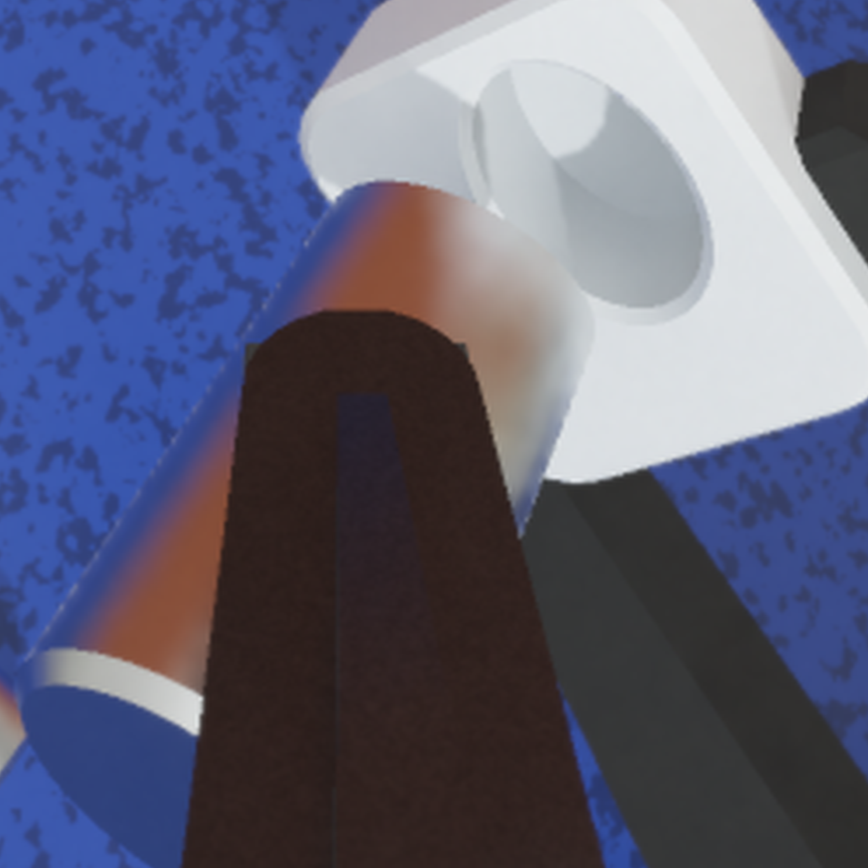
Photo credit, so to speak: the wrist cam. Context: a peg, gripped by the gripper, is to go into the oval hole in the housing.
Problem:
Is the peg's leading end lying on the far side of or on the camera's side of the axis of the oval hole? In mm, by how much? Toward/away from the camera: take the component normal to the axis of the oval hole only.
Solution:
4.0 mm to the far side
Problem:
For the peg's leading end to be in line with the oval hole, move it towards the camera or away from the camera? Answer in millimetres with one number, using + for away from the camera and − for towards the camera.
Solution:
-4.0
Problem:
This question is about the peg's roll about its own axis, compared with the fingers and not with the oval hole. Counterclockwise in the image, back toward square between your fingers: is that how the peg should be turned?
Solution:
Yes
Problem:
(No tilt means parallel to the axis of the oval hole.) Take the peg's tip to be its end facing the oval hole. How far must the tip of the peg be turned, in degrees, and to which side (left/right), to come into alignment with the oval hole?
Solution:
3 degrees, left
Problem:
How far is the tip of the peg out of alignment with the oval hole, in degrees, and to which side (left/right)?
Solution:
3 degrees, right
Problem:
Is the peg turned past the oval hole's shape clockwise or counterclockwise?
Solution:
counterclockwise
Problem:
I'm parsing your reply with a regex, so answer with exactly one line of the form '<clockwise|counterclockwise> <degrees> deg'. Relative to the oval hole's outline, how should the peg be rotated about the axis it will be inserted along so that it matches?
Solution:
clockwise 37 deg
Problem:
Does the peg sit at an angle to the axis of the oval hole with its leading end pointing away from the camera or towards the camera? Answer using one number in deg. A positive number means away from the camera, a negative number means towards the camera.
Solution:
-1
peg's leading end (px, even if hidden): [461, 268]
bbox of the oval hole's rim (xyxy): [469, 70, 700, 315]
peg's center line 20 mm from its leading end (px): [372, 441]
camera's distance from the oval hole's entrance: 14.0 cm
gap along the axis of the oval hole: 10.2 mm
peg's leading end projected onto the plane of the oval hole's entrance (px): [493, 196]
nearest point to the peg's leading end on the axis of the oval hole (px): [557, 267]
